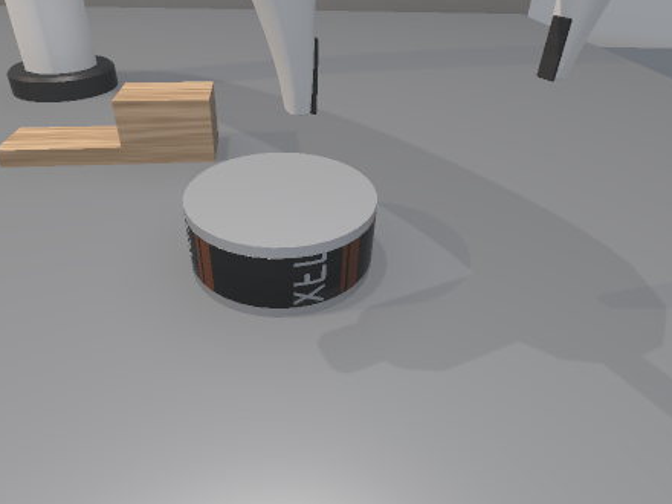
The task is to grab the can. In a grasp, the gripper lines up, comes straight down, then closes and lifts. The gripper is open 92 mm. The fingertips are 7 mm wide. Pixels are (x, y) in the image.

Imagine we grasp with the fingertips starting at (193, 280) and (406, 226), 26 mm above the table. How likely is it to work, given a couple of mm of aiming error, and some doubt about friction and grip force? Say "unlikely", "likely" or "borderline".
unlikely
